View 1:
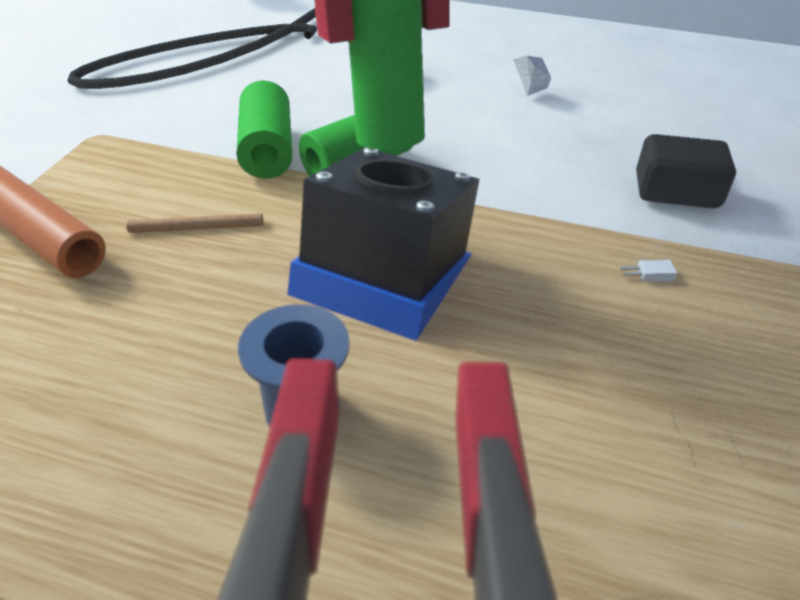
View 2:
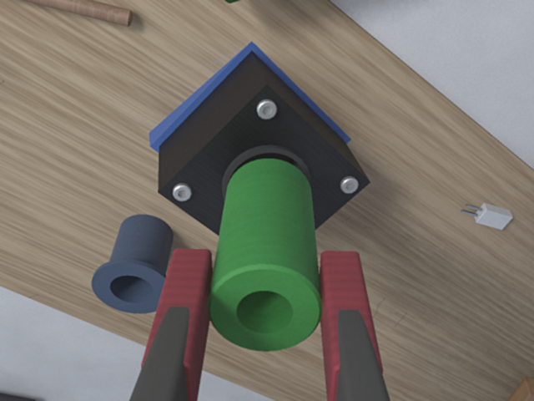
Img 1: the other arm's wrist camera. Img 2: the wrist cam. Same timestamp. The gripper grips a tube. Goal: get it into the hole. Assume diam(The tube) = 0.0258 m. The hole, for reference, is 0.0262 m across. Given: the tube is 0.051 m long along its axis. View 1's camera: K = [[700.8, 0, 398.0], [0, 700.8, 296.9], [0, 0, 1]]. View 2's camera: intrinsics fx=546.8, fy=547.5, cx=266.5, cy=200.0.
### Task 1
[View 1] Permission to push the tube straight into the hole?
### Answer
No. Swing the tube's tail end 10 degrees to the right and 3 degrees further from the camera, pivoting on its tip. Shift the tube 3.2 mm to the right and 3.6 mm nearer to the camera. Then slide it straight in.
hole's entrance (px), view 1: (394, 173)
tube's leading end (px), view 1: (390, 137)
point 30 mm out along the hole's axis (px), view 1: (405, 93)
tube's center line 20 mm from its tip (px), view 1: (387, 83)
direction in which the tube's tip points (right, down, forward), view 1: [0.05, 0.84, 0.54]
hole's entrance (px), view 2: (267, 188)
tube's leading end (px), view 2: (268, 196)
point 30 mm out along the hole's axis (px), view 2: (284, 242)
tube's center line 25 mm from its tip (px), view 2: (267, 244)
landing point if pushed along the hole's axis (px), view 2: (262, 176)
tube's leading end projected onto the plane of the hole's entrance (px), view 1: (387, 168)

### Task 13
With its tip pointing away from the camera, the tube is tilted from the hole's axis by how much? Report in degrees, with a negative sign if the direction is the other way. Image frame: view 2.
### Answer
4

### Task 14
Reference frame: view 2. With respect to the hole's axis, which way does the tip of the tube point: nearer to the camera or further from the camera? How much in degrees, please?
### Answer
4 degrees further
